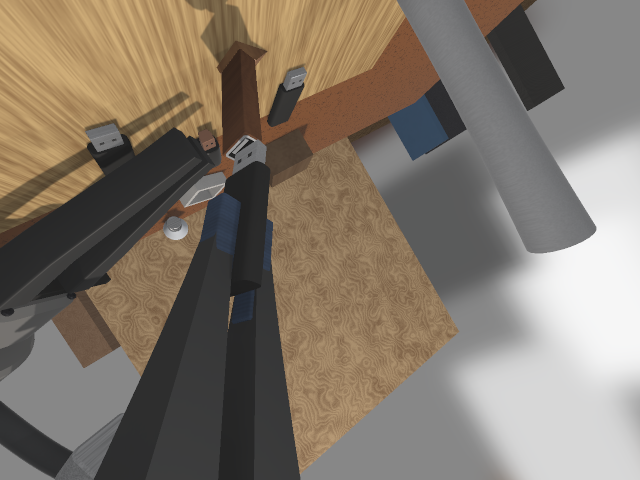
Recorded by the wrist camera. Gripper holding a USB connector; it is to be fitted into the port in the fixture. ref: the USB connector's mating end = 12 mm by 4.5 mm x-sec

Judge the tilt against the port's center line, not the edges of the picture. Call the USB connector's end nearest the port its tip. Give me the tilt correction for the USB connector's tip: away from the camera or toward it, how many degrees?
Toward the camera, 3°

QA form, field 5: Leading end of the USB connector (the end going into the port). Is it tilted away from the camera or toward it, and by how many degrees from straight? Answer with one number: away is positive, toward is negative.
3°

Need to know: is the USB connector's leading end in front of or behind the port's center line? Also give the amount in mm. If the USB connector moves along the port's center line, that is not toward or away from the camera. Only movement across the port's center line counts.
in front, 6.7 mm

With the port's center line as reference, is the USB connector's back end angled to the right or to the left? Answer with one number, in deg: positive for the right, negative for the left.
-8

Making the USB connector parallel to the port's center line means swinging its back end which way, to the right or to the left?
right
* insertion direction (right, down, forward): [-0.15, -0.89, 0.42]

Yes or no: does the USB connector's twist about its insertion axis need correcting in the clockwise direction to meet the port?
No

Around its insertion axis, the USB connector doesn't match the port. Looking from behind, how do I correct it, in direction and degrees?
Counter-clockwise by 8°

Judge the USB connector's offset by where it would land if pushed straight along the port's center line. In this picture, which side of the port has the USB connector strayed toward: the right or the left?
It has strayed toward the right.

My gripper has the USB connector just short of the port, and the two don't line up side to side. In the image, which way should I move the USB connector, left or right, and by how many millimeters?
Left, 3.2 mm
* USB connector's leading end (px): (250, 150)
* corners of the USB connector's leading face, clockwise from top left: (235, 154), (257, 138), (267, 146), (244, 161)
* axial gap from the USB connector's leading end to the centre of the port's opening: 6.8 mm
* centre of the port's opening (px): (242, 149)
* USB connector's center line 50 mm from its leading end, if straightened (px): (259, 279)
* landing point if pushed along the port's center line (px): (249, 136)
